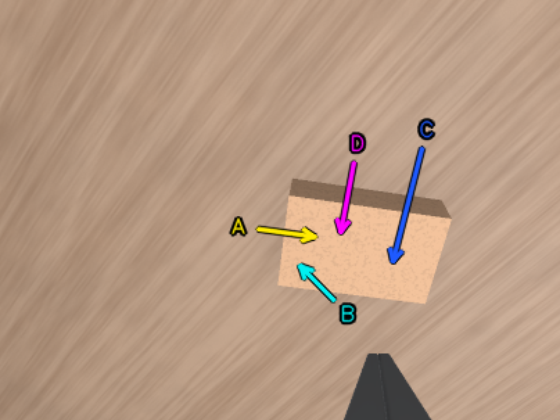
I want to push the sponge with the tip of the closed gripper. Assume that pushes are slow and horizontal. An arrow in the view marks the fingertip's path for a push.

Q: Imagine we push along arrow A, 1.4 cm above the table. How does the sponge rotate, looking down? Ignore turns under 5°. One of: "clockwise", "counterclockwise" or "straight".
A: straight
